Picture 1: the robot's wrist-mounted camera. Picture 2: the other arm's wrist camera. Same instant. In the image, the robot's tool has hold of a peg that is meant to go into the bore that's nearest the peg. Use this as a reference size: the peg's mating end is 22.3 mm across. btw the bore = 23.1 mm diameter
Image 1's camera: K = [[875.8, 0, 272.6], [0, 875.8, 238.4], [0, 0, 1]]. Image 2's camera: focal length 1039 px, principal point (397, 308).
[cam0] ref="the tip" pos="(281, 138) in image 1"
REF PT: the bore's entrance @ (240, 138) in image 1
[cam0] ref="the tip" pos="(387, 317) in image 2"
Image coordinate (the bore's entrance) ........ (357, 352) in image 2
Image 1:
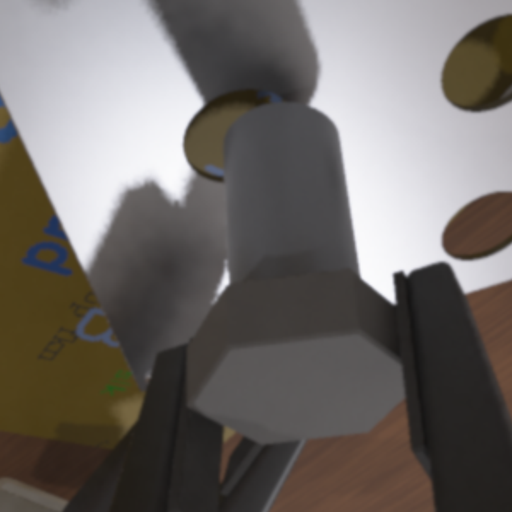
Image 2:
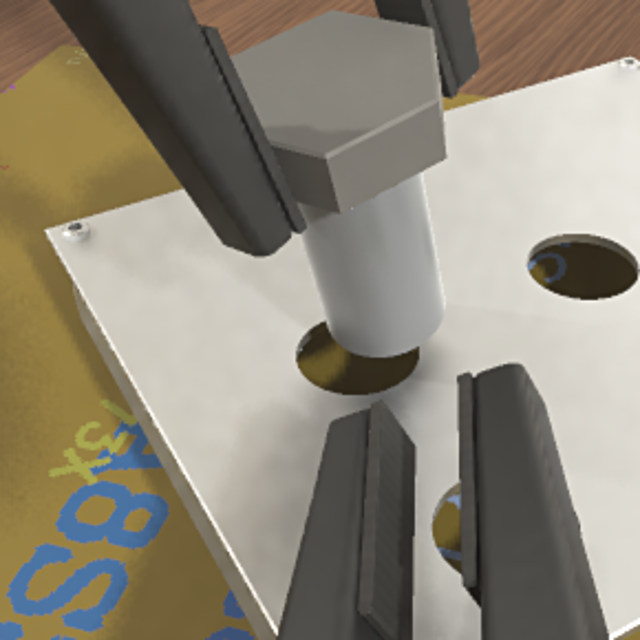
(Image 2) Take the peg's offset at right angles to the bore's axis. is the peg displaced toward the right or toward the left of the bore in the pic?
toward the right

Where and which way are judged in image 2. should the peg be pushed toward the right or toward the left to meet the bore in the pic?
toward the left

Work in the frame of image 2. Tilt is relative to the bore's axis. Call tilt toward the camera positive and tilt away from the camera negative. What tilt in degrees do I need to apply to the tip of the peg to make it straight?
+9°

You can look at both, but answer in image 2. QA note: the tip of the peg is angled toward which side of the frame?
Right

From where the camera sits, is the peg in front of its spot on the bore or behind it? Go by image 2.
behind

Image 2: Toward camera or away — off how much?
4.4 mm away from the camera.

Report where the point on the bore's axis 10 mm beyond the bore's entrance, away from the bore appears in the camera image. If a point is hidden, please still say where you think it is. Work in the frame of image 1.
(252, 171)

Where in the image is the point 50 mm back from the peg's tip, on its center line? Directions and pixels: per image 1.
(302, 366)

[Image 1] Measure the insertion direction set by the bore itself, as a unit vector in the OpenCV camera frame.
[-0.25, -0.69, 0.67]

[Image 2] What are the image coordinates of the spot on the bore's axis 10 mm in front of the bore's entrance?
(355, 310)

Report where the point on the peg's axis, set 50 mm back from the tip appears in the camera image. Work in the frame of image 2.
(335, 102)

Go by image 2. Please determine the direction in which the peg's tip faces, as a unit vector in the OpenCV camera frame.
[0.15, 0.66, 0.74]

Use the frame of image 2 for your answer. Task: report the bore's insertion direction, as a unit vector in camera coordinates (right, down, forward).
[0.01, 0.78, 0.63]

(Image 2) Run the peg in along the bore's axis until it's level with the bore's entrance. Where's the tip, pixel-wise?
(387, 336)

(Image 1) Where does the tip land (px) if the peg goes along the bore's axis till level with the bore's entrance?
(274, 123)
